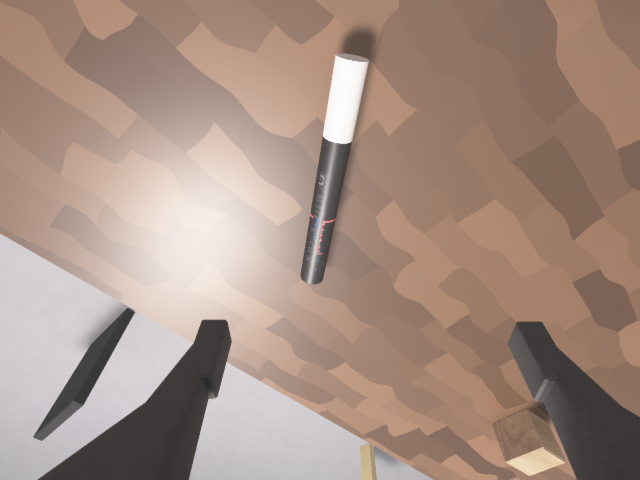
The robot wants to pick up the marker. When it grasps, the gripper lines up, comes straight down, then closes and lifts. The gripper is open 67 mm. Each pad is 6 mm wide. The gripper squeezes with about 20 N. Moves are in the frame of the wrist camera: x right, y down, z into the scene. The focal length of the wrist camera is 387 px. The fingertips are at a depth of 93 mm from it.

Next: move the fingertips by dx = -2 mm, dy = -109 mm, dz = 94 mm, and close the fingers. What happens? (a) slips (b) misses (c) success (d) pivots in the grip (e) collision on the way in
c

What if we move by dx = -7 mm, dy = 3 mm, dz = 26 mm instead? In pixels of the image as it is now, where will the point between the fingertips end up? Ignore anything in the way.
(337, 320)

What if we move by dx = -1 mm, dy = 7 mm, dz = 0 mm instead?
(364, 359)
